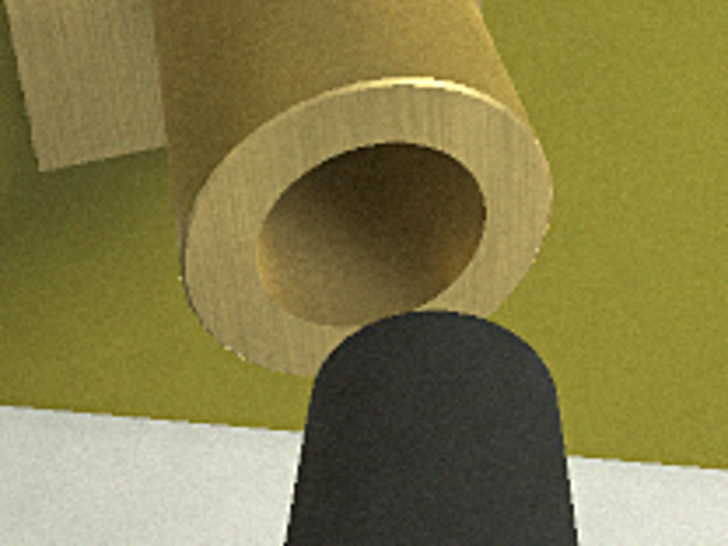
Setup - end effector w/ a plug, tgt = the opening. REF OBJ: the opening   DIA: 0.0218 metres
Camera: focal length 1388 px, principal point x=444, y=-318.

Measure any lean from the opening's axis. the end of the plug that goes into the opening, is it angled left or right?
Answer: right
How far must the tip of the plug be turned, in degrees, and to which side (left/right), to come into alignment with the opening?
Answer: 14 degrees, left
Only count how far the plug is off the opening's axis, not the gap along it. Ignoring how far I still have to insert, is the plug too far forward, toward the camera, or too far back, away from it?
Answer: It's too far forward.
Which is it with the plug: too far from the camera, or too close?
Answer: Too close to the camera, 4.1 mm.
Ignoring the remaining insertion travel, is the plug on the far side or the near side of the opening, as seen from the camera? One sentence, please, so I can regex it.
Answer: It is on the near side.
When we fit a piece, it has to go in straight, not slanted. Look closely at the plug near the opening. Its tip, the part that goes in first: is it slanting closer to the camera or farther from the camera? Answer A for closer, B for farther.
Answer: B
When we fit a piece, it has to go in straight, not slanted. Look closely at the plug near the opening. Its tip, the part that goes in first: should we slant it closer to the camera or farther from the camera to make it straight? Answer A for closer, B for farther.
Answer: A
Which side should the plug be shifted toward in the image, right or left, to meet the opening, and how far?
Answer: Left, 0.9 mm
